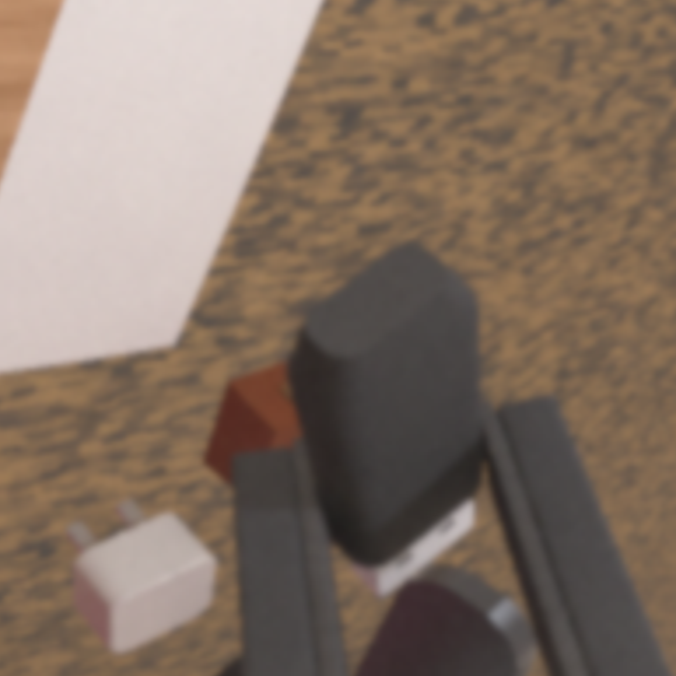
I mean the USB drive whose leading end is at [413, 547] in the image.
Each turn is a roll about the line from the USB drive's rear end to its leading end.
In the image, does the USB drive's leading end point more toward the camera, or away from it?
Away

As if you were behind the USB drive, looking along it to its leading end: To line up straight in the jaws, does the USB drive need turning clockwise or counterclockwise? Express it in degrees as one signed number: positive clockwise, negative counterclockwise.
+31
